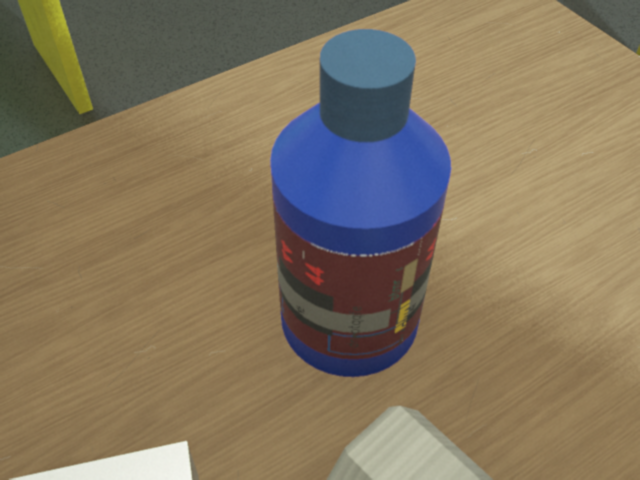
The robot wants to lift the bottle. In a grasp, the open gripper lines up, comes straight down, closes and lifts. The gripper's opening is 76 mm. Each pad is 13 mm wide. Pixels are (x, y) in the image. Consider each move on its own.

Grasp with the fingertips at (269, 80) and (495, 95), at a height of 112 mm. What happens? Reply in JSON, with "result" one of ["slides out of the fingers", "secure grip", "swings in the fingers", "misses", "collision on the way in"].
{"result": "slides out of the fingers"}

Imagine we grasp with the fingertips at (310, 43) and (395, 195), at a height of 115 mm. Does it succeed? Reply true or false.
true

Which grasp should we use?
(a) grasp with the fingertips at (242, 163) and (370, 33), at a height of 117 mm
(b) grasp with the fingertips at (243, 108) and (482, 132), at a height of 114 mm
(b)

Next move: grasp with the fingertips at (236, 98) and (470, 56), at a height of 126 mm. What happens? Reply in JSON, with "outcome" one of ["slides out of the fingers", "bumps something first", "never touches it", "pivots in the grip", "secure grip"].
{"outcome": "secure grip"}

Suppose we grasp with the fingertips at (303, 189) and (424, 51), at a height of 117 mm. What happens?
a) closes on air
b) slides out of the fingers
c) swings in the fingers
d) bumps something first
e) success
e

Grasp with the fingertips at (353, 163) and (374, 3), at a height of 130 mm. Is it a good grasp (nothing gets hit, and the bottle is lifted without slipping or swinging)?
Yes

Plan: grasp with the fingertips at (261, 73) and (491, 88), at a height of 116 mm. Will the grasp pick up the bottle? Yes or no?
No

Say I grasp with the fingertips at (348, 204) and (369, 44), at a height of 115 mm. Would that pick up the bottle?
Yes
